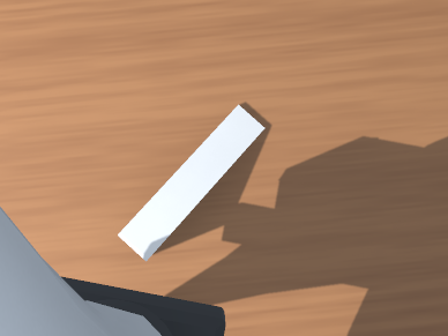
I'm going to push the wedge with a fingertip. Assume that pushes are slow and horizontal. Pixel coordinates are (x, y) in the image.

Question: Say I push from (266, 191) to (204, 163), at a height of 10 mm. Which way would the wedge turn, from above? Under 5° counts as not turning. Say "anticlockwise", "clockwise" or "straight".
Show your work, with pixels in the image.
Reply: In the image, it goes mostly left.
The center of mass is at (179, 197).
The push's line passes above the center of mass.
Pushing left, above the center of mass, turns it counterclockwise.
Answer: anticlockwise
